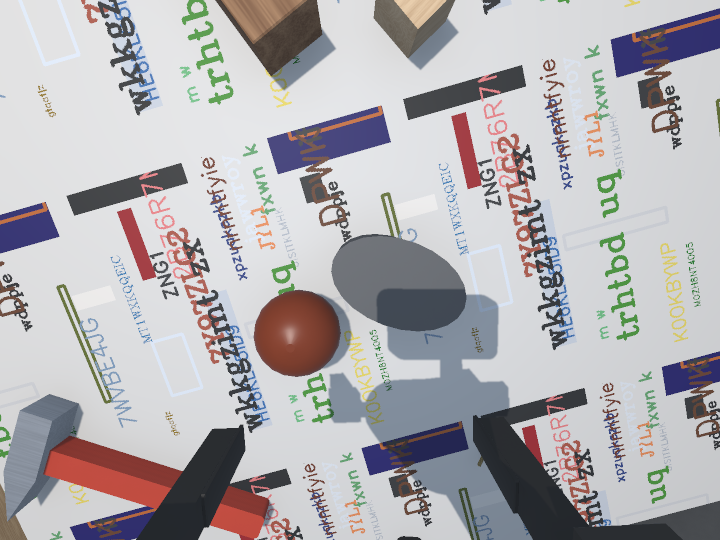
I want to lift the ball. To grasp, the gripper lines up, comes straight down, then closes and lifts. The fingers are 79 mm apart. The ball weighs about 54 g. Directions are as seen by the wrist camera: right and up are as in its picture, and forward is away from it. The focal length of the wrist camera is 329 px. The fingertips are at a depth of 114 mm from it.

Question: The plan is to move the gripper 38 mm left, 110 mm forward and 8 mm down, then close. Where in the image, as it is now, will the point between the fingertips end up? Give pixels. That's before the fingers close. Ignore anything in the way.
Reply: [303, 363]

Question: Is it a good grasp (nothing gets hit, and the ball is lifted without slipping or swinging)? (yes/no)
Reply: no

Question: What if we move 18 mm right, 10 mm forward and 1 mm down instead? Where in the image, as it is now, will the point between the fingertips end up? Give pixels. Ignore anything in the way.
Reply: [406, 420]
